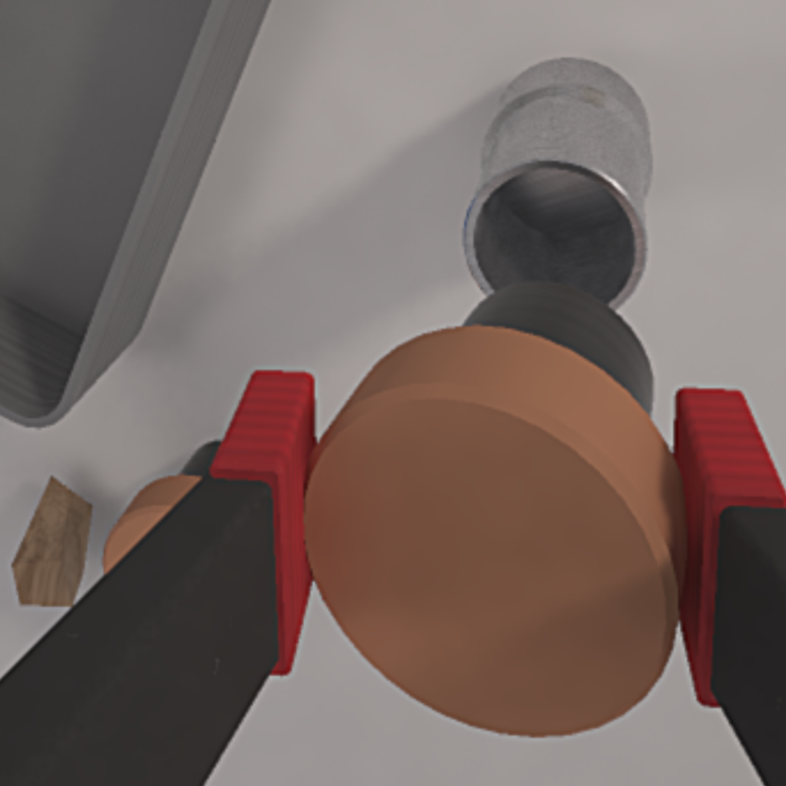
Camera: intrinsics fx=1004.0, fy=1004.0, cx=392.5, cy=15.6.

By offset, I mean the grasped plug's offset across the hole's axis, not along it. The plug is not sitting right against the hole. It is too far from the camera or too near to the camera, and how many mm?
Too near to the camera, by 2 mm.
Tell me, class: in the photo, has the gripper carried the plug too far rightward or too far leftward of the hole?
It has carried it too far rightward.
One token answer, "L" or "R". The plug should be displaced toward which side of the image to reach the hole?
L
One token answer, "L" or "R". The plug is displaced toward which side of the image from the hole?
R
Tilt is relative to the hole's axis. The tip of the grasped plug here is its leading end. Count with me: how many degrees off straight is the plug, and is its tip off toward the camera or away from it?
2 degrees, toward the camera.
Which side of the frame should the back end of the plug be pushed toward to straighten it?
Right
